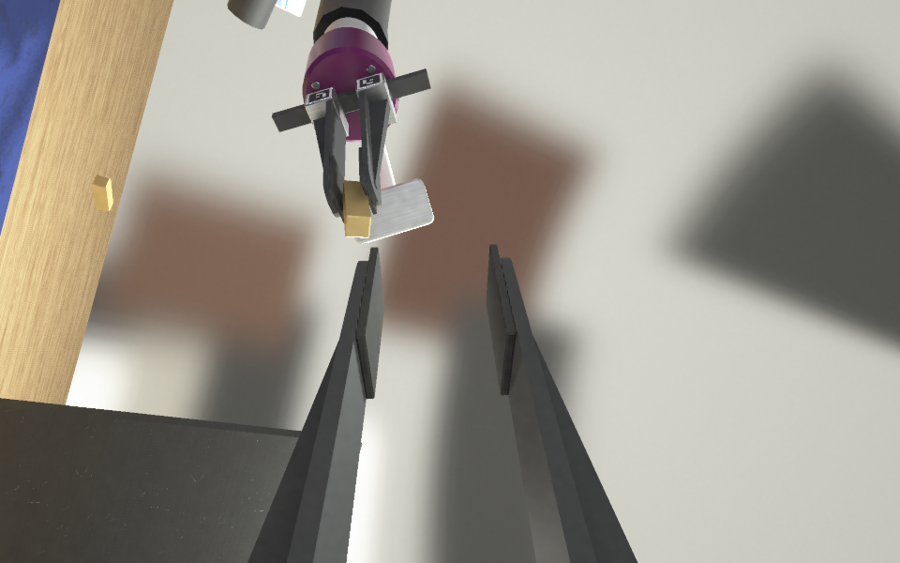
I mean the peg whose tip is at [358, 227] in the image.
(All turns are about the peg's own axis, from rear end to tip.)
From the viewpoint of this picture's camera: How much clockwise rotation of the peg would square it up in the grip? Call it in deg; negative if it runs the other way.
-24
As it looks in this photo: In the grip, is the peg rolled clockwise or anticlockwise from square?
Clockwise
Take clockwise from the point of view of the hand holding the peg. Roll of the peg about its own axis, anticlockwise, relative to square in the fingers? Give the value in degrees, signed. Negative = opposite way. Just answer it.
+24
